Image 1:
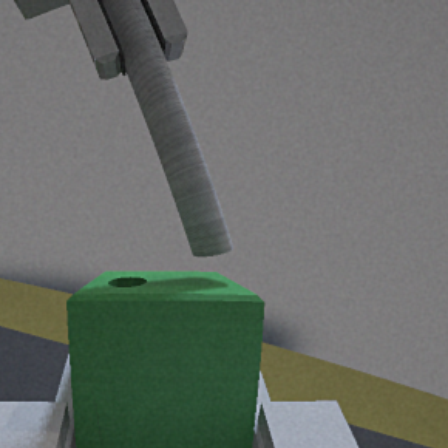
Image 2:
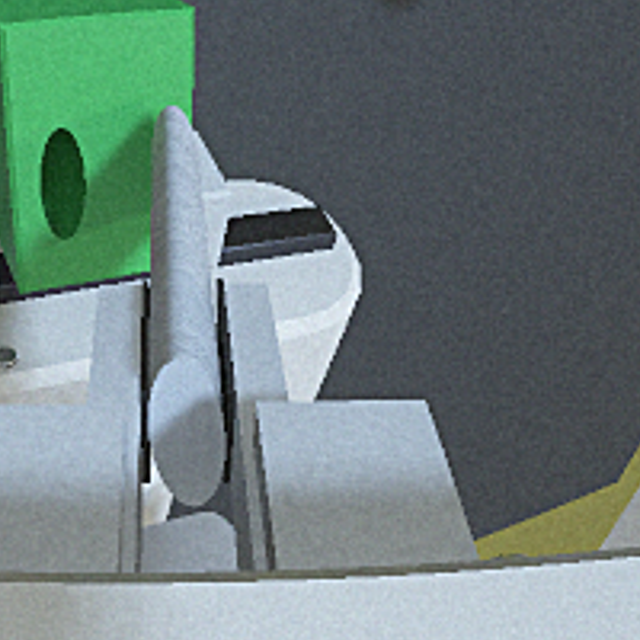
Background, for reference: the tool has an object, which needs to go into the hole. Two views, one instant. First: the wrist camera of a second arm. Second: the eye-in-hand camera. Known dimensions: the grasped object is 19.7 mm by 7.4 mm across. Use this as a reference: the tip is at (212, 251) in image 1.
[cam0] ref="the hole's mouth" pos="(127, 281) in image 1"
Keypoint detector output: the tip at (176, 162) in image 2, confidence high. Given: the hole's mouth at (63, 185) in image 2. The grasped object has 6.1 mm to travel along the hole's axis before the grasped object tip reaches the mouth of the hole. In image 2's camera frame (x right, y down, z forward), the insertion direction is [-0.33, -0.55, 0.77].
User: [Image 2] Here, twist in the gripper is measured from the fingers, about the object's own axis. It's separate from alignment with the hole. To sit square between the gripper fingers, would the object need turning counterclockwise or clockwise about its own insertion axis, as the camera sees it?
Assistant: Clockwise
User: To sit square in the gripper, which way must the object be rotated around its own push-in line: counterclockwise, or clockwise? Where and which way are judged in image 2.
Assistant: It must be rotated clockwise, by 5.3 degrees.
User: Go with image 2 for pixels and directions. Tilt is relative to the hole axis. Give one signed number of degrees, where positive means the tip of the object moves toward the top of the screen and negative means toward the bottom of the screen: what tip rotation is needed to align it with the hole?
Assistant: -2.3
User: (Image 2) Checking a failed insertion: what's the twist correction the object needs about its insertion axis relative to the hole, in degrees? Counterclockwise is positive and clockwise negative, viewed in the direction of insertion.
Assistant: -6.7°
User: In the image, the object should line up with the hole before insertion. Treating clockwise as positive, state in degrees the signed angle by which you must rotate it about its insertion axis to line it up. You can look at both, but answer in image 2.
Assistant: +6.7°
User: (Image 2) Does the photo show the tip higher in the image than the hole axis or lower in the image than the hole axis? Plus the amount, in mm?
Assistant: higher, 4.0 mm
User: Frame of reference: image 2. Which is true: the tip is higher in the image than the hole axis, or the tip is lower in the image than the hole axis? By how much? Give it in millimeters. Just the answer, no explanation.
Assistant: higher, 4.0 mm
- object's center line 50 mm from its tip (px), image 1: (132, 36)
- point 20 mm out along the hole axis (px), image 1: (127, 181)
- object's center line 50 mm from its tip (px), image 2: (184, 352)
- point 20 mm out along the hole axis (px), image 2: (95, 238)
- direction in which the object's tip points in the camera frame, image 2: [0.00, -0.62, 0.79]
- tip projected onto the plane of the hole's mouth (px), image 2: (163, 149)
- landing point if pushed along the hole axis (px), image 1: (211, 280)
